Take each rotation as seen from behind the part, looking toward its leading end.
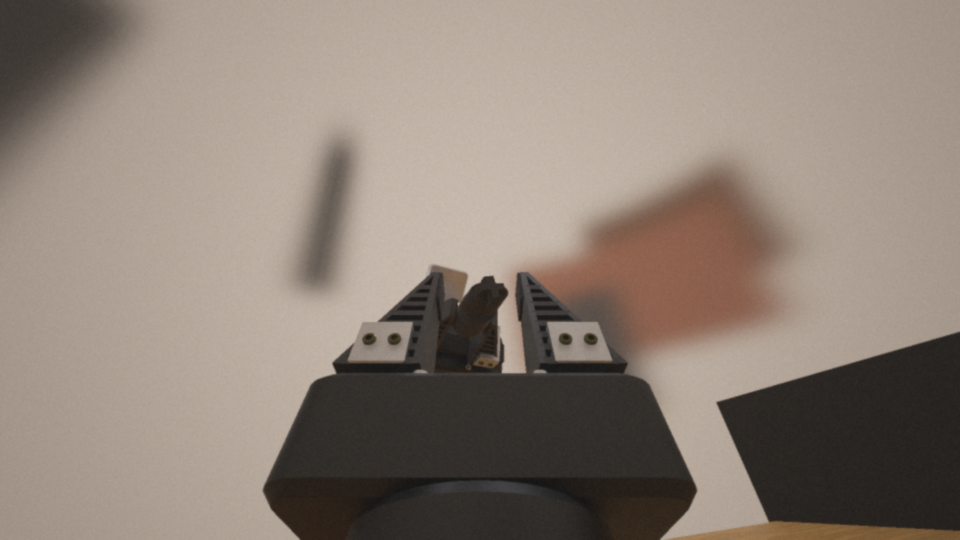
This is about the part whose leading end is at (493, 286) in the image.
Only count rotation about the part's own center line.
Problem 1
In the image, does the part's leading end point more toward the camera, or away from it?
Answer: toward
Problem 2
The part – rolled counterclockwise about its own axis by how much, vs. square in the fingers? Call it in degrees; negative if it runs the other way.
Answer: -17.2
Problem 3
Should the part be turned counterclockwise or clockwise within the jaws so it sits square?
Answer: counterclockwise
